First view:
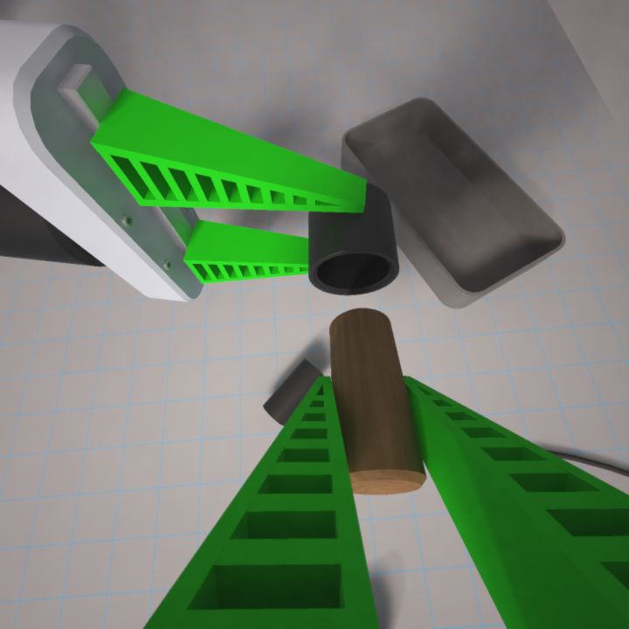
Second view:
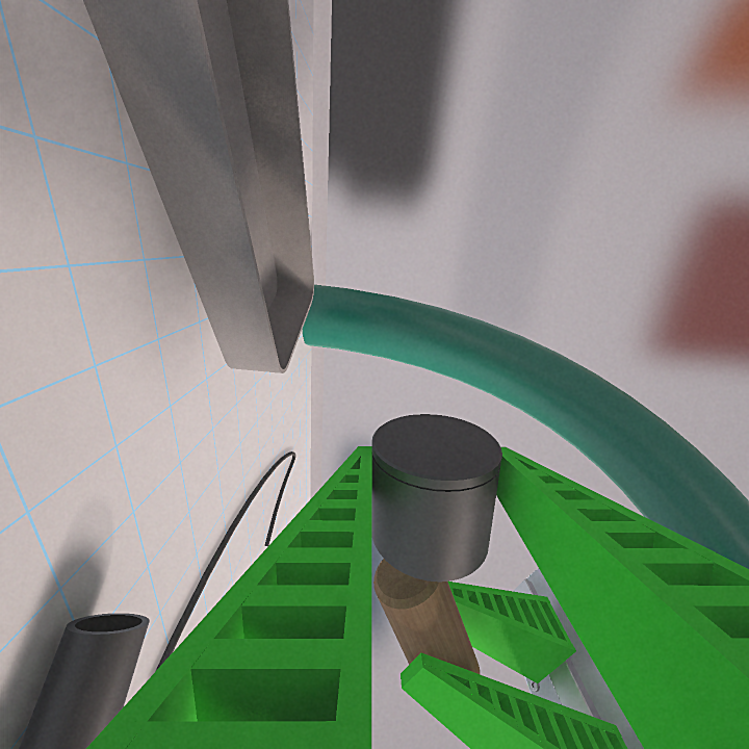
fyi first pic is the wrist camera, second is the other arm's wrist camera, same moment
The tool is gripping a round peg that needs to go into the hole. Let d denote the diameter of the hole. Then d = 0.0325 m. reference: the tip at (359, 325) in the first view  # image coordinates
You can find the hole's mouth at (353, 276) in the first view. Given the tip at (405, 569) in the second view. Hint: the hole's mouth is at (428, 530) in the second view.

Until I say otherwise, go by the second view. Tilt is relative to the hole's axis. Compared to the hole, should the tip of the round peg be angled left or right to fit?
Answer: Right.
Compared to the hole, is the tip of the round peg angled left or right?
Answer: Left.
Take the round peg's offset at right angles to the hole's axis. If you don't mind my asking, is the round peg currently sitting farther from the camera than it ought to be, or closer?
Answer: farther
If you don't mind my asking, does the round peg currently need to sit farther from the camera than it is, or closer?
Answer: closer
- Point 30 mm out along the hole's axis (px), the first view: (357, 340)
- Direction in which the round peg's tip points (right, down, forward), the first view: [0.01, -0.75, 0.67]
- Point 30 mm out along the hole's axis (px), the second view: (423, 594)
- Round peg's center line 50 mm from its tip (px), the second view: (441, 656)
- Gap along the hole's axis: 20.8 mm
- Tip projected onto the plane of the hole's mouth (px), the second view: (407, 525)
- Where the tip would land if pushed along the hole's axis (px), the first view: (356, 284)
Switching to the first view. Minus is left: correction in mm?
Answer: -1.3 mm
